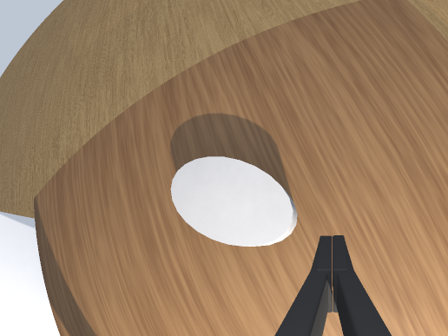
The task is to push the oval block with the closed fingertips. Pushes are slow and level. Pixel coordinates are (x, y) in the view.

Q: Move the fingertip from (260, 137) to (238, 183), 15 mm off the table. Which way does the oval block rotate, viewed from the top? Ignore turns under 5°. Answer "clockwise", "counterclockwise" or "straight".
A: straight

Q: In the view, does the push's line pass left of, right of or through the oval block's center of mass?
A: Through it

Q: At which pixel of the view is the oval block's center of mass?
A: (230, 201)

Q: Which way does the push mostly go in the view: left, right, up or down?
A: down
